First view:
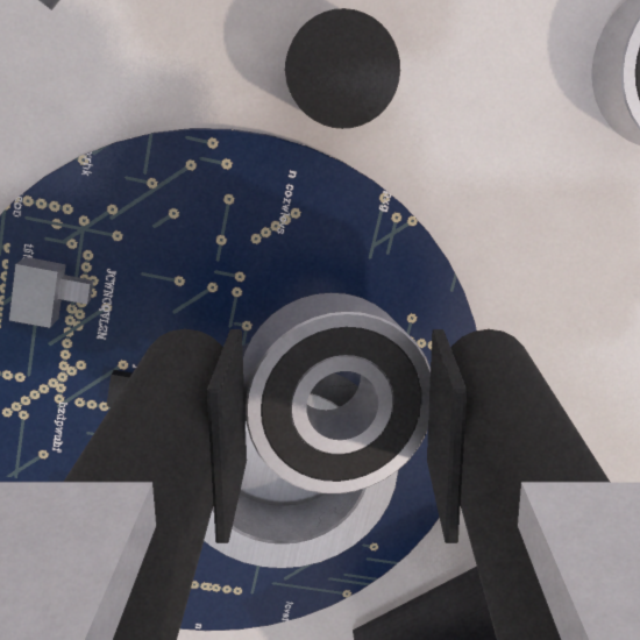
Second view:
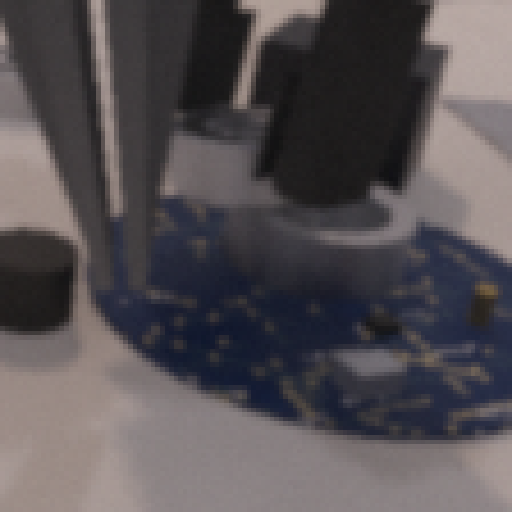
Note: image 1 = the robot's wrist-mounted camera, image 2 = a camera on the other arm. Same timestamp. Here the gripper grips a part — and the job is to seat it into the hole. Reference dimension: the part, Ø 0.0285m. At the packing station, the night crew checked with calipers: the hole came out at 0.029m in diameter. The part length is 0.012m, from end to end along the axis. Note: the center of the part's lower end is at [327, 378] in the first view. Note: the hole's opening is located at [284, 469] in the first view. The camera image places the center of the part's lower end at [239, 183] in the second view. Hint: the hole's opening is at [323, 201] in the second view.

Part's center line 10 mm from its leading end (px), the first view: [340, 401]
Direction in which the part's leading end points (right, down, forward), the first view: [-0.19, -0.23, 0.95]
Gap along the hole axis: 4.4 mm
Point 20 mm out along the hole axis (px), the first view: [286, 537]
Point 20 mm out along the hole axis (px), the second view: [343, 111]
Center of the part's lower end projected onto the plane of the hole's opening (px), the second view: [235, 202]
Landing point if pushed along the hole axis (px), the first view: [326, 368]
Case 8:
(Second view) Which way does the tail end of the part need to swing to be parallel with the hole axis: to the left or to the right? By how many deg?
7 degrees right
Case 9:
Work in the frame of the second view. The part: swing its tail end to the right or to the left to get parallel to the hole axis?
Right
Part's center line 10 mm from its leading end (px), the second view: [242, 135]
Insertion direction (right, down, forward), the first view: [-0.07, -0.28, 0.96]
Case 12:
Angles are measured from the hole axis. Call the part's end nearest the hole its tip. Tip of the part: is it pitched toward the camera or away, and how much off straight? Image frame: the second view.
Toward, 3°
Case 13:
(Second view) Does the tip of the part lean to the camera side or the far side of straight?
It leans to the camera side, by 3°.
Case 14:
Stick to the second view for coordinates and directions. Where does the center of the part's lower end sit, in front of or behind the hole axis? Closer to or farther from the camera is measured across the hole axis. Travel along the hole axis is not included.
In front
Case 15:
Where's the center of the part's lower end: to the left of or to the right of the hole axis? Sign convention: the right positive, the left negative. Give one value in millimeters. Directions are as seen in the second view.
-17.5
